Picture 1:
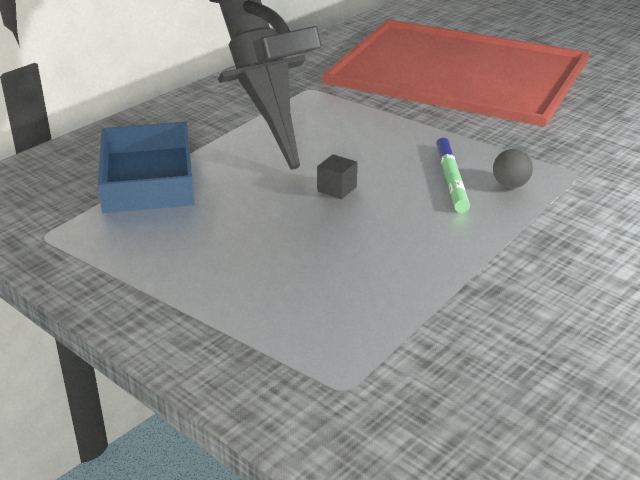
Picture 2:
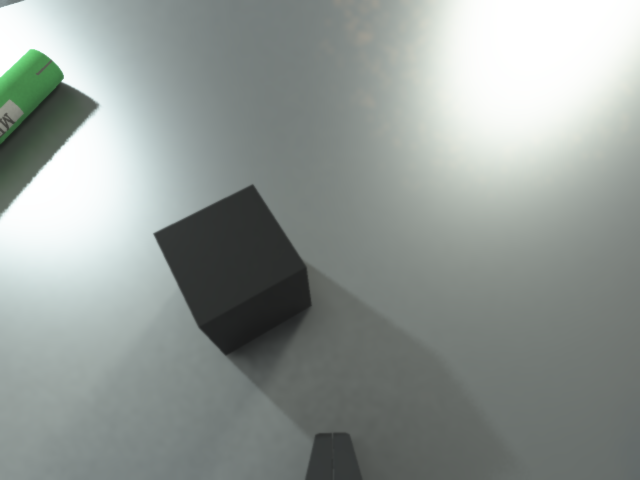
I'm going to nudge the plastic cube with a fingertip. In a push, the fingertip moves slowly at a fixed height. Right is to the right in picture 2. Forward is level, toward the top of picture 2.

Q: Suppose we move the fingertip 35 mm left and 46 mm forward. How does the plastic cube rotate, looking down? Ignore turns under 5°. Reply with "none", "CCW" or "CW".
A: CW

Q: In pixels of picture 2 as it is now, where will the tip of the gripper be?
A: (221, 284)

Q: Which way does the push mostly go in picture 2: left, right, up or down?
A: up
